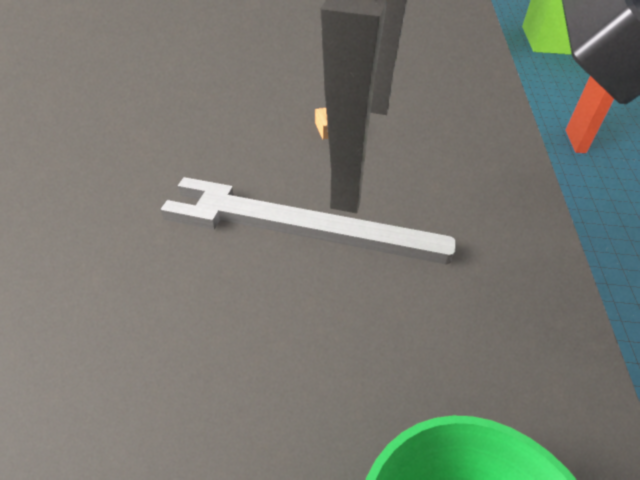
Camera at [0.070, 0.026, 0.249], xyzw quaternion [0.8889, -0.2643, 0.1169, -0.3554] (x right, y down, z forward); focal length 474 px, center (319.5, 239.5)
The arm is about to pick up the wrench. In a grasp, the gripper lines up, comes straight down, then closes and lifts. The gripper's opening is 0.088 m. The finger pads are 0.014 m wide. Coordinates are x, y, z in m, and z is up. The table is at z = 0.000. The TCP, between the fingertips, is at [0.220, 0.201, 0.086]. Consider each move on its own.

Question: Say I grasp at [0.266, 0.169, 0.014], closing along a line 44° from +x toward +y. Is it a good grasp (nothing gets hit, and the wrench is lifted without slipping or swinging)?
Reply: No.

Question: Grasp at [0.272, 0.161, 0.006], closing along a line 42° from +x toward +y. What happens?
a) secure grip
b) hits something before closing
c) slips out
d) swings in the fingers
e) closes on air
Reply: d

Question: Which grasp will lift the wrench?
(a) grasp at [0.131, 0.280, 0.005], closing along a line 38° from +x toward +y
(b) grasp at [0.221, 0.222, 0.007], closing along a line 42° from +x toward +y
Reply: (b)
